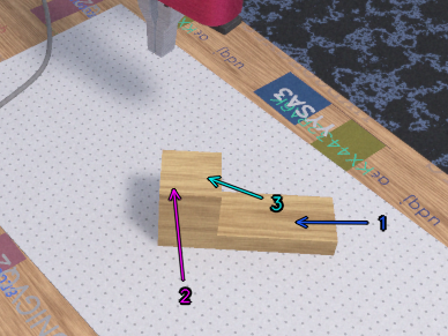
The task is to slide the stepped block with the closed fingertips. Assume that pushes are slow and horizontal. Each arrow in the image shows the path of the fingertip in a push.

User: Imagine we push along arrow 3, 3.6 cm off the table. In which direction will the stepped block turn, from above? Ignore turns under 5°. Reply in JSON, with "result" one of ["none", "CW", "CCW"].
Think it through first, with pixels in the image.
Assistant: The push goes from [261, 197] to [209, 178].
In the image, it goes mostly left.
The center of mass is at [220, 208]. Projected to the push's height, it's at [222, 196].
The push's line passes above the center of mass.
Pushing left, above the center of mass, turns it counterclockwise.
Answer: {"result": "CCW"}
